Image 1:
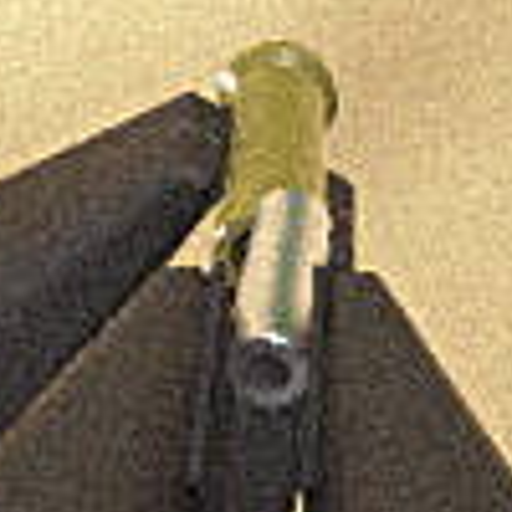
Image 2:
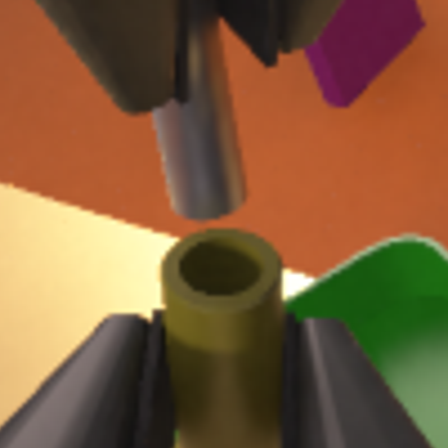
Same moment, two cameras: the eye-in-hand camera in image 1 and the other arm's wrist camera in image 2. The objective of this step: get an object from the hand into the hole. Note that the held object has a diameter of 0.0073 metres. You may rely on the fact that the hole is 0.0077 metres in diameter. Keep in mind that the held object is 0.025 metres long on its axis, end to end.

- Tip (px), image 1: [291, 221]
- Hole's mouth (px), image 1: [267, 256]
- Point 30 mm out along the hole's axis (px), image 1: [254, 469]
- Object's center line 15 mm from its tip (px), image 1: [277, 305]
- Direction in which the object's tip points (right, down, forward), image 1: [0.03, -0.29, 0.96]
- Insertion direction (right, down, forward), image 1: [-0.02, -0.40, 0.92]
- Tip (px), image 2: [209, 196]
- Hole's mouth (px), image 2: [221, 266]
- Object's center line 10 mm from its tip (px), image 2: [192, 107]
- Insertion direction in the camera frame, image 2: [-0.01, 0.87, 0.50]
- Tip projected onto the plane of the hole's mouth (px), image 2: [211, 217]
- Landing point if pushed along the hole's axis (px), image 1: [292, 206]
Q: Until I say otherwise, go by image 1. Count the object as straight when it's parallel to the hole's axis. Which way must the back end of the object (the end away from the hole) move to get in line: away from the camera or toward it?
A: Away from the camera
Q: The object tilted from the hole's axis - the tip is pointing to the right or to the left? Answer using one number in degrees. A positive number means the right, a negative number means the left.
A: 4
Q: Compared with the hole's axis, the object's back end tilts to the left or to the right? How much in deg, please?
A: 4° left
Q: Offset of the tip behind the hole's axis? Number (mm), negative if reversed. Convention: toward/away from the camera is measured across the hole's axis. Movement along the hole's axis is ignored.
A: -6
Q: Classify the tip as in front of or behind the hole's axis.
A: In front
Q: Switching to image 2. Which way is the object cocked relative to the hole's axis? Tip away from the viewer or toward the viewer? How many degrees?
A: 4° toward
